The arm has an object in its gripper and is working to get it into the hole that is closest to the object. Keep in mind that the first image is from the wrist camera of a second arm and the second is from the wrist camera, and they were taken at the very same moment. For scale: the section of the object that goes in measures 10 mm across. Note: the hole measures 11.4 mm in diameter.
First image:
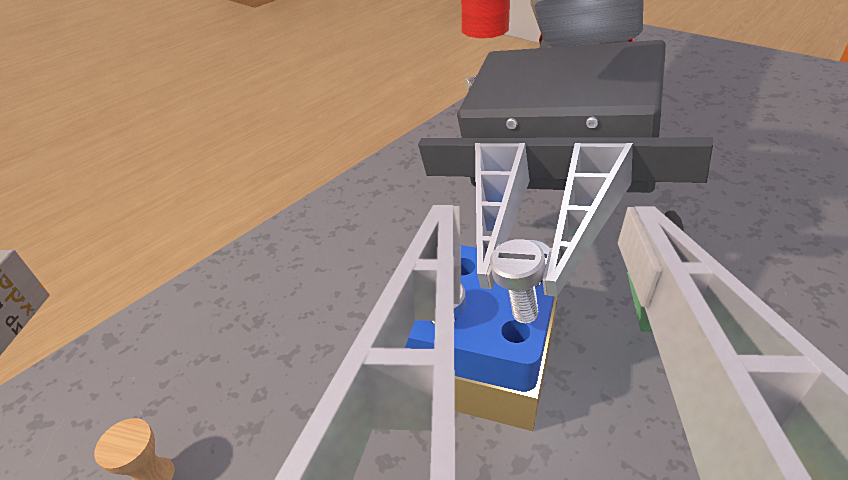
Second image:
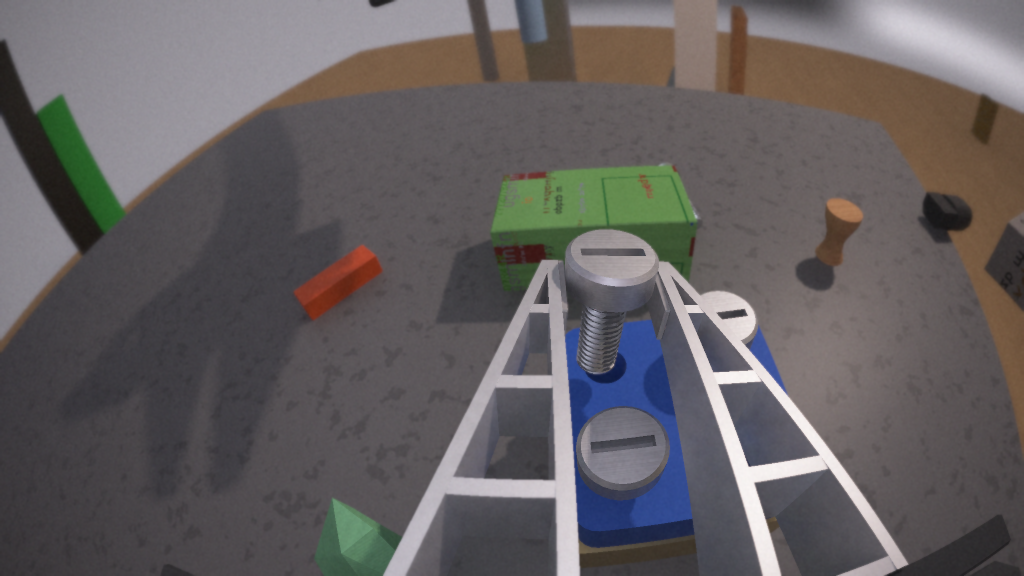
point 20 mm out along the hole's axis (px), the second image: (605,315)

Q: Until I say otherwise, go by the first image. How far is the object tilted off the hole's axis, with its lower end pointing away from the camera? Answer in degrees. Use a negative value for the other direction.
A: 3

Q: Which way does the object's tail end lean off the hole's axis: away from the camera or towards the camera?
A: towards
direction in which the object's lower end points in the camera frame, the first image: [0.22, 0.71, 0.66]
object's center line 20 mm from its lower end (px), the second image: (606,299)
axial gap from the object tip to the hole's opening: 8 mm
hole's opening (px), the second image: (605,365)
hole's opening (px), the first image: (515,331)
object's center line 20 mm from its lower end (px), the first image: (520,279)
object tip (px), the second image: (595,360)
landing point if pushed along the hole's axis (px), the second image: (595,377)

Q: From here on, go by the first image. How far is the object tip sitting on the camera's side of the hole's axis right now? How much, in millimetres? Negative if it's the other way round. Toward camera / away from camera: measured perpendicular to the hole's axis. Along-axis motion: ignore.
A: -3
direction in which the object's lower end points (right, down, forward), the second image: [0.02, 0.77, 0.64]
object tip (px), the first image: (525,313)

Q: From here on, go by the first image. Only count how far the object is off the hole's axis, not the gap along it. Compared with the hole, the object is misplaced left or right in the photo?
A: Right

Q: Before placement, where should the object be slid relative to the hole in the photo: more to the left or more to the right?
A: It should be slid more to the left.
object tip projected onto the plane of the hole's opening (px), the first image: (524,326)

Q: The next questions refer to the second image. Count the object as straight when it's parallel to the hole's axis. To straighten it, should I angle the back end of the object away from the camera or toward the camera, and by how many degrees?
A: Toward the camera, 5 degrees

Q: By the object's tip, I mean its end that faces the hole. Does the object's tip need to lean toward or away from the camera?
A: It needs to lean away from the camera.

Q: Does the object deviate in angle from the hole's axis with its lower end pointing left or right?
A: left

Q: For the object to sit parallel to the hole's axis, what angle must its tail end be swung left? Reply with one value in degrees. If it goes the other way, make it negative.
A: 7
